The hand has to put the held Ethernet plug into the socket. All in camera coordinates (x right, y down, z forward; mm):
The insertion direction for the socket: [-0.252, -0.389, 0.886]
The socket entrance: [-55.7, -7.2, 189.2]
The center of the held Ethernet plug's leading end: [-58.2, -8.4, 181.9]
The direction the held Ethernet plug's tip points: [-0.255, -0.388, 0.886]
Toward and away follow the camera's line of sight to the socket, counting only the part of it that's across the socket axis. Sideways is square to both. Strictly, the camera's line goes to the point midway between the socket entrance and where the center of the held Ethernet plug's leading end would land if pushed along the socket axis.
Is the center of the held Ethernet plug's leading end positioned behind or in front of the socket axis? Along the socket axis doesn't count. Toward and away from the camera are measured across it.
In front

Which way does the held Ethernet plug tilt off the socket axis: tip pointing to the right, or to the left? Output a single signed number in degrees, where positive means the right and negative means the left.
-0.2

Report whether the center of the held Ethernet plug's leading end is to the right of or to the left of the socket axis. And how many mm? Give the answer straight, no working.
Left, 4.5 mm
